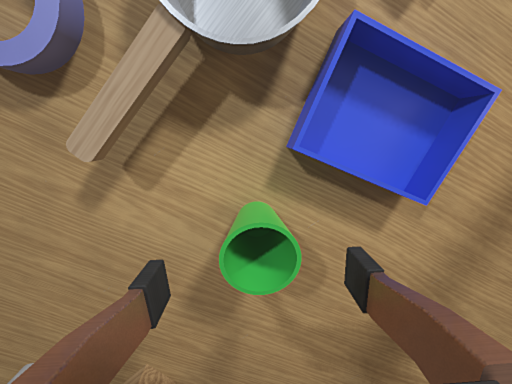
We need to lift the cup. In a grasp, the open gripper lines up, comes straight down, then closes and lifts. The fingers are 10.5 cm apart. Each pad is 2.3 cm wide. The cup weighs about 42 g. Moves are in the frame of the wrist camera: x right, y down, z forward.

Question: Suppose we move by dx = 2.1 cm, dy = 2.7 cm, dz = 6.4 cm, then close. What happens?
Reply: A finger catches its edge, and pushes it aside.

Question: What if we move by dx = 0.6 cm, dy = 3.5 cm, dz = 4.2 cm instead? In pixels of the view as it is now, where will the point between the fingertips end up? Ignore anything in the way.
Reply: (263, 295)

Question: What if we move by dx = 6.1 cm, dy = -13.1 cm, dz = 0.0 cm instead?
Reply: (359, 50)

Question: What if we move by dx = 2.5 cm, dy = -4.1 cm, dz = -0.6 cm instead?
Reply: (301, 203)

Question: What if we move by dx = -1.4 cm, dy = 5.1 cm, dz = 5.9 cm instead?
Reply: (240, 304)
